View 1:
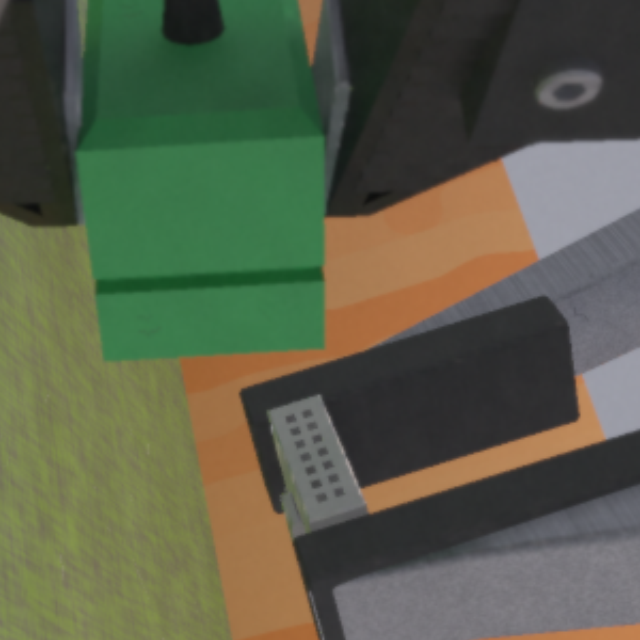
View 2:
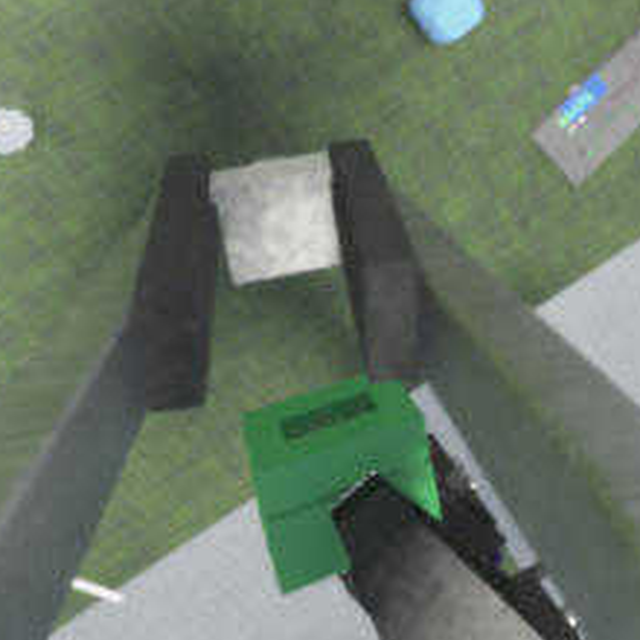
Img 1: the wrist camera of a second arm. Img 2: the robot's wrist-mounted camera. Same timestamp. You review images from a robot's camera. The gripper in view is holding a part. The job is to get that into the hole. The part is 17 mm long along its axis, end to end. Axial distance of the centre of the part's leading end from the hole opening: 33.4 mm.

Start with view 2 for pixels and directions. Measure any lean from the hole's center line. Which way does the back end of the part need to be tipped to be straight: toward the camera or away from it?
The back end needs to be tipped away from the camera.

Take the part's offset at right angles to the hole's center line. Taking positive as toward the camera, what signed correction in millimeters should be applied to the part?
-11 mm

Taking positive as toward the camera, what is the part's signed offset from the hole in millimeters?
+11 mm

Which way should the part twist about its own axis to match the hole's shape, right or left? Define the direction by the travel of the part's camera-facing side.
Right
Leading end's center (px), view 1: [314, 454]
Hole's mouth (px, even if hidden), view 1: [208, 247]
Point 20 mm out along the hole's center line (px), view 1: [218, 397]
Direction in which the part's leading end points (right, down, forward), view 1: [-0.22, -0.80, -0.56]
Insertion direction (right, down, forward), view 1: [-0.08, -0.83, -0.56]
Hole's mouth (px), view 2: [328, 415]
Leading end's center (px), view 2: [287, 264]
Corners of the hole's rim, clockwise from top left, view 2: [278, 421], [368, 390], [379, 408], [285, 441]
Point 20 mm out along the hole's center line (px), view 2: [309, 311]
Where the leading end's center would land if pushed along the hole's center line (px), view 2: [322, 453]
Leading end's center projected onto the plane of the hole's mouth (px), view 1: [310, 216]
